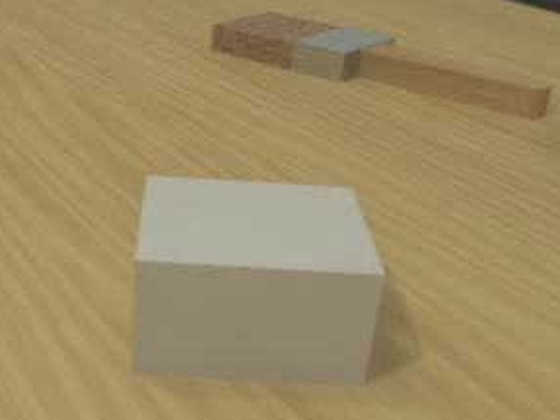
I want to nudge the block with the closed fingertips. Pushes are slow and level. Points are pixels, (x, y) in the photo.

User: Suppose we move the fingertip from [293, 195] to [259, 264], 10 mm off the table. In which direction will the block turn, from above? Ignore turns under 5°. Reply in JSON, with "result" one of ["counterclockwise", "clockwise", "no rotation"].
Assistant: {"result": "no rotation"}
